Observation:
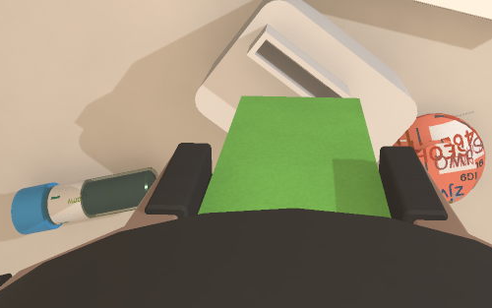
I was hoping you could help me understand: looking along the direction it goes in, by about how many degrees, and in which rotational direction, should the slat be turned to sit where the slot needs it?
38.1° clockwise
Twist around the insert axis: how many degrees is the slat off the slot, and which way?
38.1°, counterclockwise
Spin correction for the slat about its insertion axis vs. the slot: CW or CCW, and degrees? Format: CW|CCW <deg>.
CW 38.1
